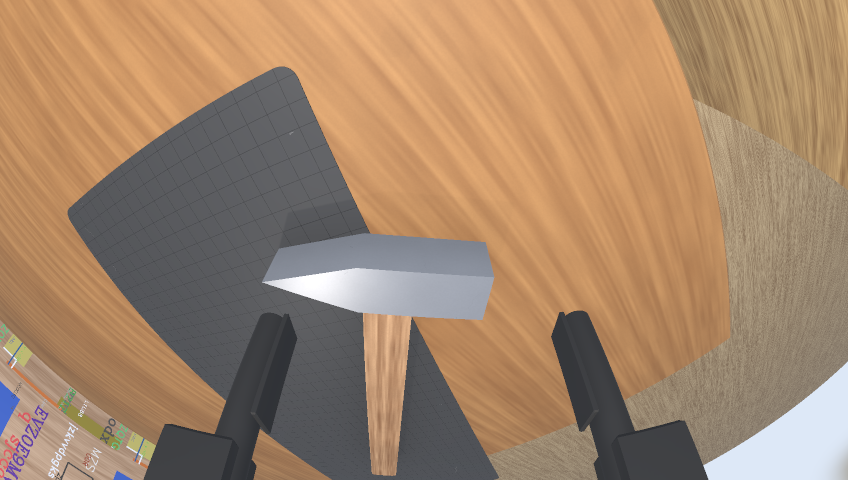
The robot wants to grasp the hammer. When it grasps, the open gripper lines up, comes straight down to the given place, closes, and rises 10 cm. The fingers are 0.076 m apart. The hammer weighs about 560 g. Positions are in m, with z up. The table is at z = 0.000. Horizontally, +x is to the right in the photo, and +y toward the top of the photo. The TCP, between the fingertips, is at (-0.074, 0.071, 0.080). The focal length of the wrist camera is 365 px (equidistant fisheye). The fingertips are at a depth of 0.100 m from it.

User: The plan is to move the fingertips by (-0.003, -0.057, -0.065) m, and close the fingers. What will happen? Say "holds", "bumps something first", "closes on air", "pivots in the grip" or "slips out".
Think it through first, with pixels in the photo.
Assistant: Open fingertips: (345, 308) and (491, 307)
Their height above the table: 0.015 m
Way in: clear.
The fingers overlap it by 0.012 m from their tips.
Width at the pads: 0.059 m
Once gripped, the pads press on it about 5° from head-on.
Weight: about 560 g
Center of mass: (394, 302), 0.013 m horizontally from the middle of where it's gripped
The pads can hold that.
Answer: holds

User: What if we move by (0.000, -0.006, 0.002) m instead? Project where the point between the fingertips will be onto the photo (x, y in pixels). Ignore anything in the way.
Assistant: (424, 349)

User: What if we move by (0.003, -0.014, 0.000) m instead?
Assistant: (435, 359)
